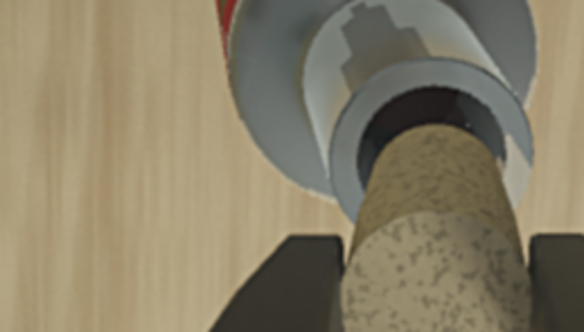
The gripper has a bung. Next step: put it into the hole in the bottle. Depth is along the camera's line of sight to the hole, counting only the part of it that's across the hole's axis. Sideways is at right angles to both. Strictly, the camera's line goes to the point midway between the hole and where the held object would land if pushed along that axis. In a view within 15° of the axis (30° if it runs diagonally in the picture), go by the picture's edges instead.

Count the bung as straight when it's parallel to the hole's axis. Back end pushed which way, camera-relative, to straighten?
Away from the camera.
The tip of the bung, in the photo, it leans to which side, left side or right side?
right
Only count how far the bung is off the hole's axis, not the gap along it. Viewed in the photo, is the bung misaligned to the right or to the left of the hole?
Left
